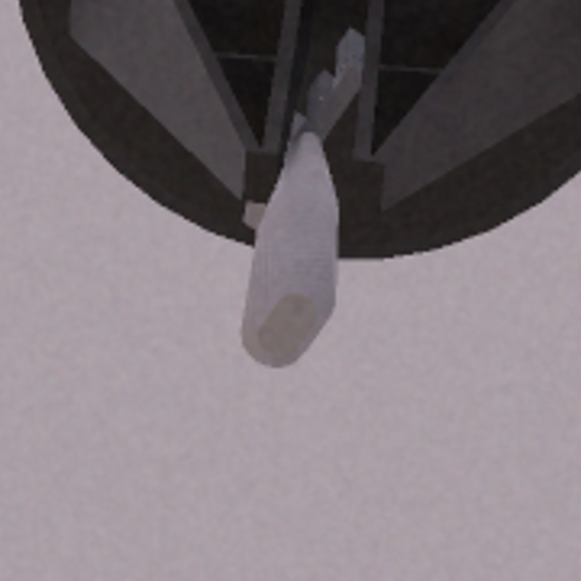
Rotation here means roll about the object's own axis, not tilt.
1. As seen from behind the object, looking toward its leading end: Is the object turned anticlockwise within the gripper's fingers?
Yes
